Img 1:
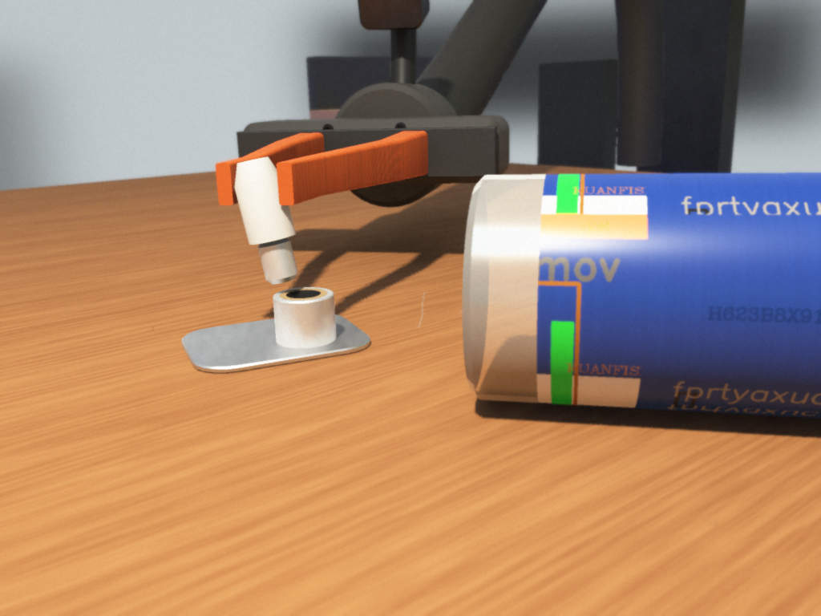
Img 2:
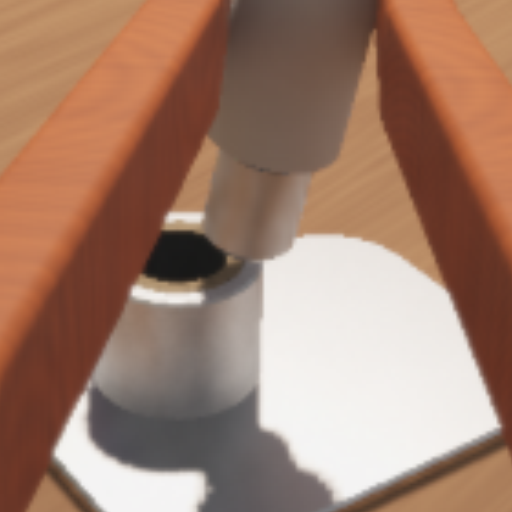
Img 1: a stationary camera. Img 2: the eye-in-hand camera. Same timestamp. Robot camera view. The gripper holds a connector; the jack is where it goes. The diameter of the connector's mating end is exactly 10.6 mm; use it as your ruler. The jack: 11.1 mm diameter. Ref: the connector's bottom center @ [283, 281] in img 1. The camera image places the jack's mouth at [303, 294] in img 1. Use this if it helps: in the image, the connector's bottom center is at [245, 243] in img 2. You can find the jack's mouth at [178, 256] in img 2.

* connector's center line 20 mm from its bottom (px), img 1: [268, 220]
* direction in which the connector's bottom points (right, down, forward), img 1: [0.21, 0.95, 0.22]
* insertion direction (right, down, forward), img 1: [0.03, 0.96, 0.28]
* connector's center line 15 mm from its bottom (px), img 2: [274, 127]
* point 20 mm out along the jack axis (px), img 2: [180, 98]
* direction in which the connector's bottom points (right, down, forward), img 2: [-0.22, 0.90, 0.37]
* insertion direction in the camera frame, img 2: [-0.04, 0.93, 0.37]
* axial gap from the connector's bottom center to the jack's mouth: 3.5 mm
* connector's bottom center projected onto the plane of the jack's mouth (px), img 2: [244, 270]
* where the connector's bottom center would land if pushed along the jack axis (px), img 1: [284, 291]
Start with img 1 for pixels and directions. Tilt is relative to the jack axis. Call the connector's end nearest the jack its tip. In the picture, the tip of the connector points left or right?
right
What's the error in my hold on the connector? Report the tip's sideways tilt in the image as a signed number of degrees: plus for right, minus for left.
9.8°
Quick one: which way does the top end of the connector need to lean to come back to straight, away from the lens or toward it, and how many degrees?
Toward the lens, 5.0°
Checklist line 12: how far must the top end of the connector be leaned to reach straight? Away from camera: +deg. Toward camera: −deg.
-5.0°
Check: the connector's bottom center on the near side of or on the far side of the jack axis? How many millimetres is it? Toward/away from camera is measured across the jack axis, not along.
5.0 mm to the far side
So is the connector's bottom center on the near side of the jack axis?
no
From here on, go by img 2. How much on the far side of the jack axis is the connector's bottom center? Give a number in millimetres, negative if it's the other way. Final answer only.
-2.8
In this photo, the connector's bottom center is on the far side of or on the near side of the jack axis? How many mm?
2.8 mm to the near side
